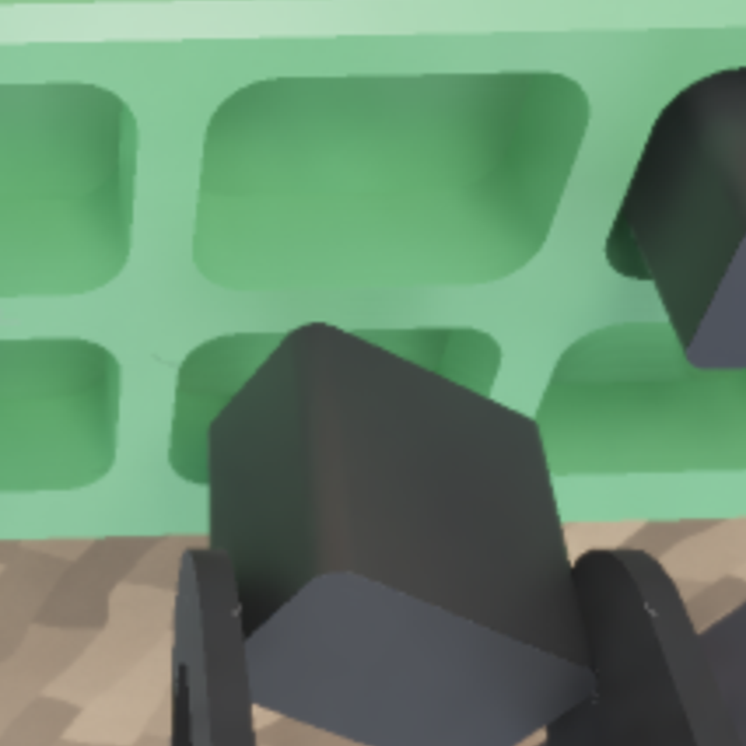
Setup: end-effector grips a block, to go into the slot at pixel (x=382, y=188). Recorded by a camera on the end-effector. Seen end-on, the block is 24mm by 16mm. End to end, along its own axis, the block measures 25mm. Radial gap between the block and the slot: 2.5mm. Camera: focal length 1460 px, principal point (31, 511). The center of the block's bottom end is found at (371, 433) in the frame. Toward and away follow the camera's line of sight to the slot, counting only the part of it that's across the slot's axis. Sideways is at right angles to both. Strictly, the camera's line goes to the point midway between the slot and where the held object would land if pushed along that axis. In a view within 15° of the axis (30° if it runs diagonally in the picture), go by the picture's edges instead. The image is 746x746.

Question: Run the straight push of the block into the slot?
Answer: No. Tilt the block's back end 4° right and 6° away from the camera, pivoting on its leading end. Turn it 27° counterclockwise, as seen from its back end. Shift the block 5.6 mm right and 15.1 mm towards the camera. Then push it straight in.
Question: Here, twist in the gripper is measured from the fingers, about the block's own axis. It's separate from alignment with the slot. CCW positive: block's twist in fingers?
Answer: -27°
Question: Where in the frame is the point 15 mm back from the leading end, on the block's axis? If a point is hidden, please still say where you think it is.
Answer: (388, 573)
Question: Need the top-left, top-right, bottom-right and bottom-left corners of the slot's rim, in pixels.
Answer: (211, 79), (608, 70), (530, 283), (186, 292)
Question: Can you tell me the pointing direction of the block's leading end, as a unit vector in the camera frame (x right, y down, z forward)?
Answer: [0.07, -0.74, 0.67]
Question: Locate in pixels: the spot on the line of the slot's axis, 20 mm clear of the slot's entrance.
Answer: (435, 375)
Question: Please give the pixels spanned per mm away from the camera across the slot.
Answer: 9.5
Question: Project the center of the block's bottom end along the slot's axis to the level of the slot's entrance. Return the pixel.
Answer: (347, 334)
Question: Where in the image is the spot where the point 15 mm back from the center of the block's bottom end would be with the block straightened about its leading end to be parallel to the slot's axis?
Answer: (407, 582)
